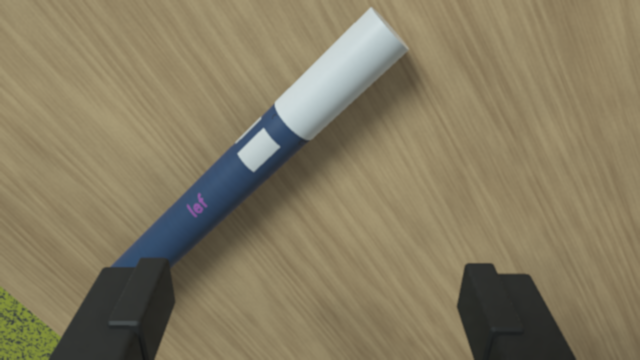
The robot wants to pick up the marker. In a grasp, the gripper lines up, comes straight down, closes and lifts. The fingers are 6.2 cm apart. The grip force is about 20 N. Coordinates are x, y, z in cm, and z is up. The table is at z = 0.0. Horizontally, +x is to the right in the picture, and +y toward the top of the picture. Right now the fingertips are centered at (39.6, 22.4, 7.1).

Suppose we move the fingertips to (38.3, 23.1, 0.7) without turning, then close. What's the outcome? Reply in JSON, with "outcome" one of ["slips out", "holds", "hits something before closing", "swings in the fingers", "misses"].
{"outcome": "holds"}

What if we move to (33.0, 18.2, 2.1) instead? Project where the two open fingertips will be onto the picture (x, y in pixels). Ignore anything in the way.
(36, 279) and (217, 282)

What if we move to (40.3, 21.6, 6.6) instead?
(213, 294) and (479, 298)

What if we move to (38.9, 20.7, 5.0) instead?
(176, 276) and (406, 280)

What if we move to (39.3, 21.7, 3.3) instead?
(198, 213) and (413, 217)

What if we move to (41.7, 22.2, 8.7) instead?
(262, 345) and (587, 350)

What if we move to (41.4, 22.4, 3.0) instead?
(273, 185) and (489, 189)
